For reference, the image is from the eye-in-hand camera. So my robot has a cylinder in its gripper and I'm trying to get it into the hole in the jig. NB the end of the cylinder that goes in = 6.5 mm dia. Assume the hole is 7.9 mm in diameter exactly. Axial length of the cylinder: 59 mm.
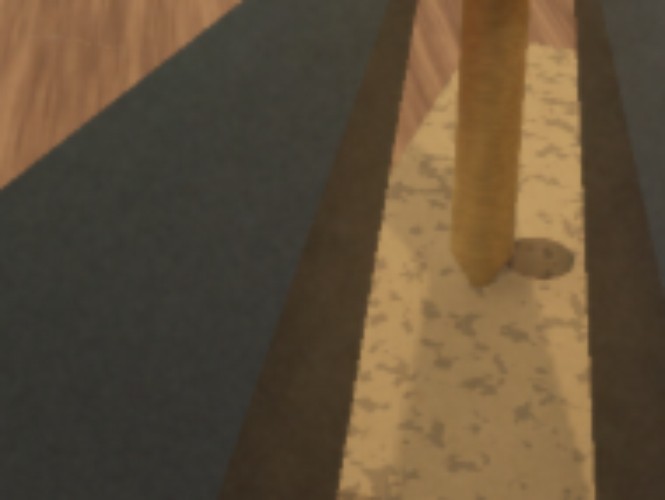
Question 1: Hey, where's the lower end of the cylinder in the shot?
x=479, y=281
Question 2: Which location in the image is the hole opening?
x=538, y=257
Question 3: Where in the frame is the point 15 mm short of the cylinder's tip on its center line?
x=487, y=149
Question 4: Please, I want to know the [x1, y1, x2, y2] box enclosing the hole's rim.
[501, 236, 575, 279]
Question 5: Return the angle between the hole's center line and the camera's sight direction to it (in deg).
57
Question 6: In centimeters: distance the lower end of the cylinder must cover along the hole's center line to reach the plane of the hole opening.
0.11 cm
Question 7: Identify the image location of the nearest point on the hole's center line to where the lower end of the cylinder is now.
x=539, y=248
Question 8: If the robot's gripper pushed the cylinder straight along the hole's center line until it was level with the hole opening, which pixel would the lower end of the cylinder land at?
x=478, y=290
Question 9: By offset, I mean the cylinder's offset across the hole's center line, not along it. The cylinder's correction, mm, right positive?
5.8 mm
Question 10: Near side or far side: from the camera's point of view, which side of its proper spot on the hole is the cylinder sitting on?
Near side
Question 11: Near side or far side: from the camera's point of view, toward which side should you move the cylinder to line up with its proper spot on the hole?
Far side
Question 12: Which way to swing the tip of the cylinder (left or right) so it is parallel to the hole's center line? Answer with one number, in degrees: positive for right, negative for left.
-2
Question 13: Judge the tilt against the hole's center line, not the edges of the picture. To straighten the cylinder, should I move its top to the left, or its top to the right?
Top to the right
